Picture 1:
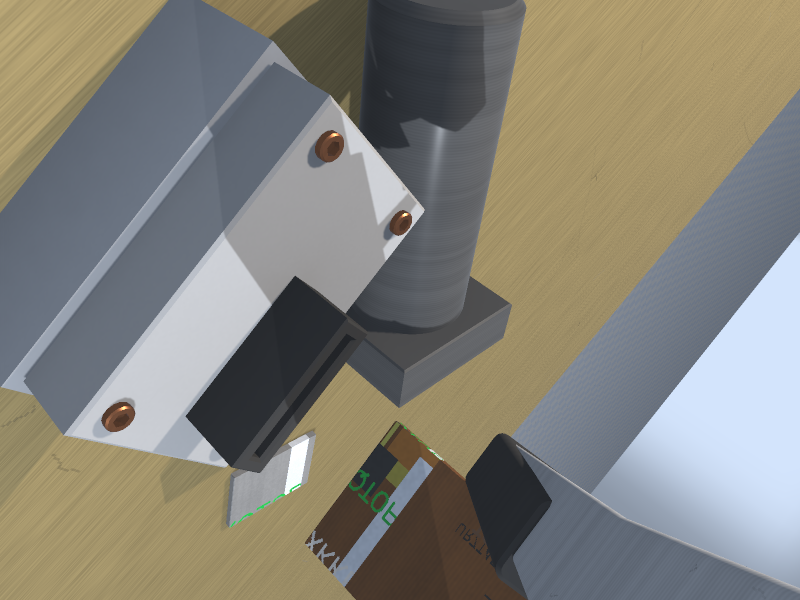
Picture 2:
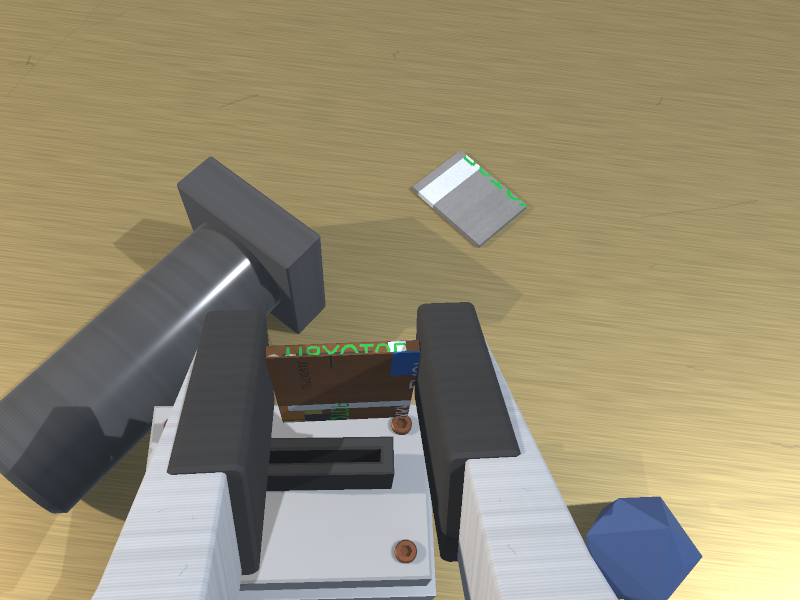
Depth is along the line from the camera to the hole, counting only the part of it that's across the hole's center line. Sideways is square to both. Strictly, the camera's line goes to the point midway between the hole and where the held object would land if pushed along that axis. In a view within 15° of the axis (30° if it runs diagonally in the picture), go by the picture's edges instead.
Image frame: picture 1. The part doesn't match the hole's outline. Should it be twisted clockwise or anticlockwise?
clockwise

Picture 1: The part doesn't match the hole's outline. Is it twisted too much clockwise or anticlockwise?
anticlockwise

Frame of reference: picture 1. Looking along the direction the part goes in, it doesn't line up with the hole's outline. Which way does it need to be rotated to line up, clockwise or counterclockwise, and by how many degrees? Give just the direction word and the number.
clockwise 2

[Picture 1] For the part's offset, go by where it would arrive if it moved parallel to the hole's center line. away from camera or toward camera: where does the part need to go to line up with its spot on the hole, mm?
toward camera, 5.0 mm

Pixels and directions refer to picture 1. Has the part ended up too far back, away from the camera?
Yes

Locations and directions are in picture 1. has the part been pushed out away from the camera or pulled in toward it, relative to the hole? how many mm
pushed out away from the camera, 5.0 mm

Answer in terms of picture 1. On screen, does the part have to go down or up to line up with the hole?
Up

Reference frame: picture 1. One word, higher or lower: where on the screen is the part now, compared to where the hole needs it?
lower
